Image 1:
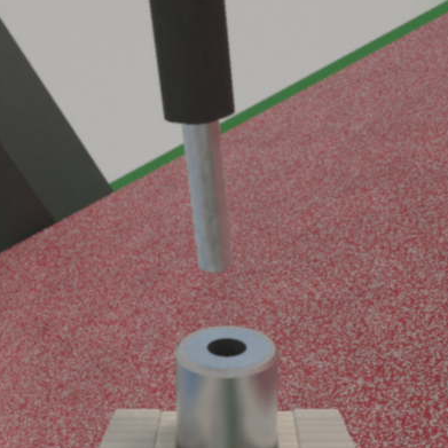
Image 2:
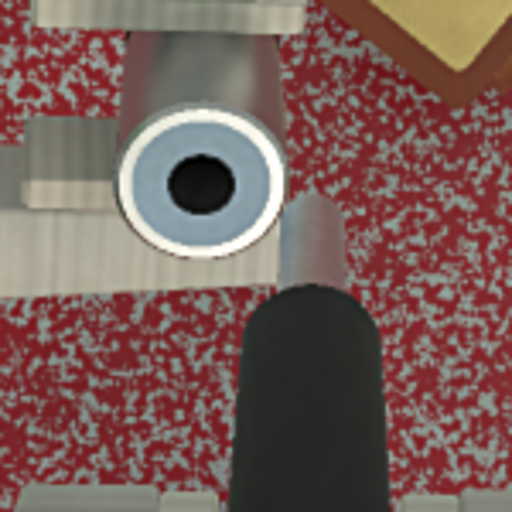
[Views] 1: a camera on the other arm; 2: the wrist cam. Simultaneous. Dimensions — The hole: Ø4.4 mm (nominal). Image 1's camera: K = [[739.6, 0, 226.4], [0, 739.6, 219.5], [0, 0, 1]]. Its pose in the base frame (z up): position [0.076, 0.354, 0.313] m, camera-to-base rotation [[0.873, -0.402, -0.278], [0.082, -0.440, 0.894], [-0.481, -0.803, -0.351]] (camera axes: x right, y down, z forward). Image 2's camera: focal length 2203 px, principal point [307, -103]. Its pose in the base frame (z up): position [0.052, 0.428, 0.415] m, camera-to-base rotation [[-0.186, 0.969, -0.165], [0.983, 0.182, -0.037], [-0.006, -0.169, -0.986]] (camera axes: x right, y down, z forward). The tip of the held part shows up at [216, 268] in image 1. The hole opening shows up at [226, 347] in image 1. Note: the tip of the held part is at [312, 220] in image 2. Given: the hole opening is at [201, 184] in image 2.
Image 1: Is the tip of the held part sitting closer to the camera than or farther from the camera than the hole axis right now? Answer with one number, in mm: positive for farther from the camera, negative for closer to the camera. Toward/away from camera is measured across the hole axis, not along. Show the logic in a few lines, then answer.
Image 1: tip at [216, 268], hole at [226, 347]
Image 2: tip at [312, 220], hole at [201, 184]
Let g be the gap along the axis, d the offset away from image 1's camera, and s the offset to the right in image 1
s ≈ -1.1 mm
In image 1 it looks 8.9 mm out along the axis: 0.88 g + 0.47 d = 8.9
In image 2 it looks 6.8 mm across the axis (right is positive): 1.0 d - 0.05 s = 6.8
Solving: g = 6.5 mm, d = 6.7 mm
So: 6.7
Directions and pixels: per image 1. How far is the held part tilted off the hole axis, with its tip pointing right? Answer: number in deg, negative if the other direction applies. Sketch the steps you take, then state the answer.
Tip at [216, 268]
20 mm back along its center line: [197, 95]
If it were straight, that would be at [215, 92]
The difference has a component of 18.0 px left
At about 9.55 px/mm, that's 18.0 / 9.55 = 1.9 mm
Its rear end leans asin(1.9 / 20) = 5° that way, so its tip points right
So: 5
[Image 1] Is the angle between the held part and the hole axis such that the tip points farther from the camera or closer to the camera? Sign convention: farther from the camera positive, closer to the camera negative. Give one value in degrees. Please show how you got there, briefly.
If it were straight, the held part would be seen about 68° from end-on
It's seen about 65° from end-on
Its rear end leans 68 - 65 = 3° closer to the camera, so its tip points farther from the camera
So: 3
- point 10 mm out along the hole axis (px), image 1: [226, 261]
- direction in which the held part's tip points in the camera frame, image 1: [0.09, 0.93, 0.37]
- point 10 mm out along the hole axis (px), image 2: [200, 261]
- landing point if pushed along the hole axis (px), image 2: [308, 173]
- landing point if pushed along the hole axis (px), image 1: [216, 320]
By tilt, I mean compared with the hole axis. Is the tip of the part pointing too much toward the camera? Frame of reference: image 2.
No
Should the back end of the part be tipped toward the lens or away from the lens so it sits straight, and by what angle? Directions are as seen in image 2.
Away from the lens, 6°
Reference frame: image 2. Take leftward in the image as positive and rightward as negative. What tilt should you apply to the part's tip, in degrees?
3°
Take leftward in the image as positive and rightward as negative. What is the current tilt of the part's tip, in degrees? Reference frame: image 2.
-3°
